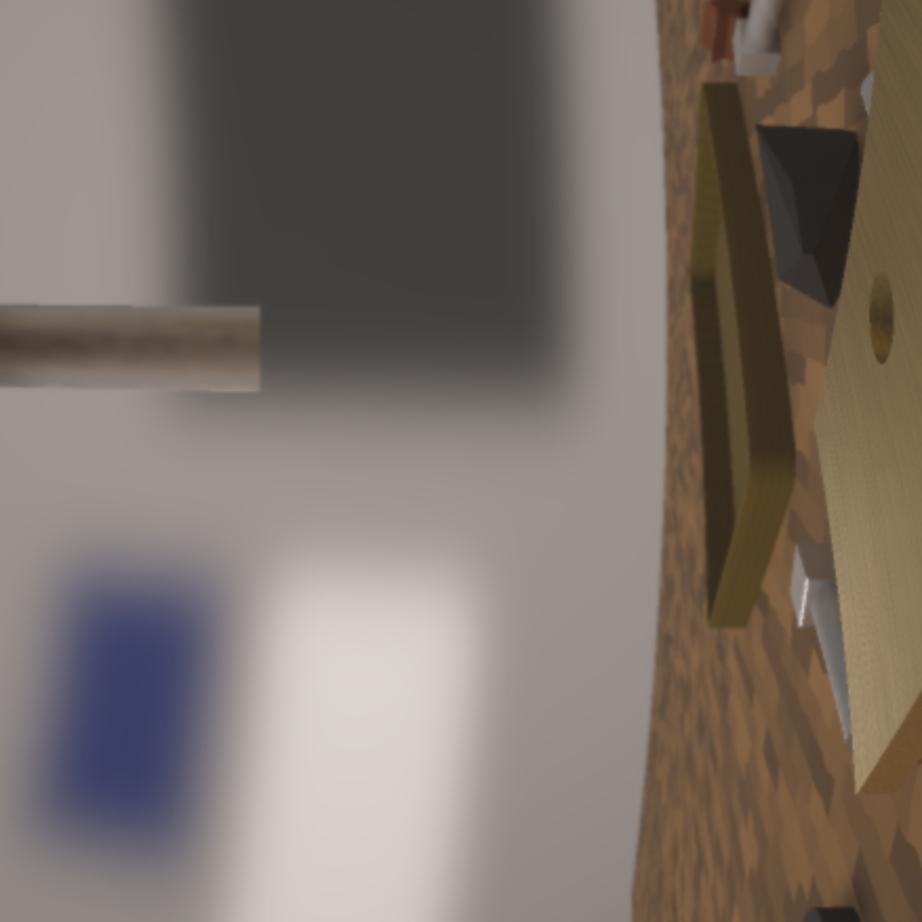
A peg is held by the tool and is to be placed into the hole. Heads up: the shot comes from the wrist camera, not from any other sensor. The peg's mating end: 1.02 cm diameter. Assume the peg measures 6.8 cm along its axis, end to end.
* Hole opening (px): [881, 316]
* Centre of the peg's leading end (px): [260, 349]
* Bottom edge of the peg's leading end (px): [259, 391]
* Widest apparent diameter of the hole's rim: 95 px
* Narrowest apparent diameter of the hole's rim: 24 px
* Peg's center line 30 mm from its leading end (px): [15, 346]
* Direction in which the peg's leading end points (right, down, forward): [1.00, 0.01, 0.03]
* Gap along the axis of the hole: 73 mm
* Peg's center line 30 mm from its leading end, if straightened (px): [42, 345]
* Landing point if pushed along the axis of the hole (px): [878, 345]
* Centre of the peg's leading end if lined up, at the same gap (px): [256, 322]

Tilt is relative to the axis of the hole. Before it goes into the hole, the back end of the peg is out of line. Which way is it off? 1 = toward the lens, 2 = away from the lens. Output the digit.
1

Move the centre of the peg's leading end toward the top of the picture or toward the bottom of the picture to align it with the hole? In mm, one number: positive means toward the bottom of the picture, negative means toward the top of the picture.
-3

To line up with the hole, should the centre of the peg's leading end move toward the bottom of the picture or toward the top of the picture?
Up

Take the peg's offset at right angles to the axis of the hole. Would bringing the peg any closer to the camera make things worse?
No

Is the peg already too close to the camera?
No
